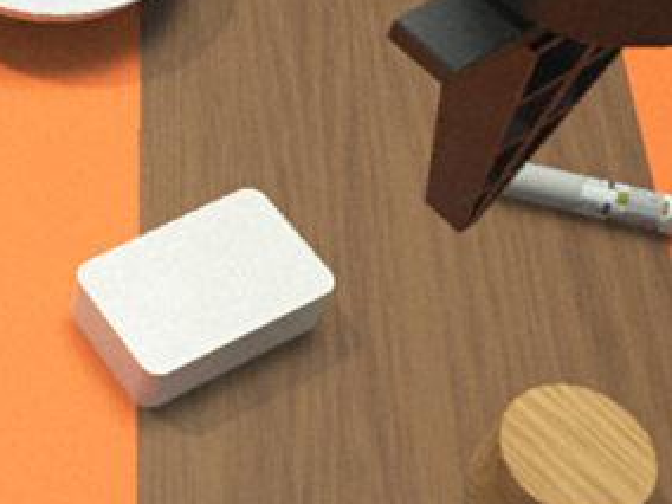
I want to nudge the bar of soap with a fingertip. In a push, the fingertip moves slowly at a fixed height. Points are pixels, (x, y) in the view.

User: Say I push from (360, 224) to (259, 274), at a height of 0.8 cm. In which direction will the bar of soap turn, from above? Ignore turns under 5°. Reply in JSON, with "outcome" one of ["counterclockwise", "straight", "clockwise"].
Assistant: {"outcome": "straight"}
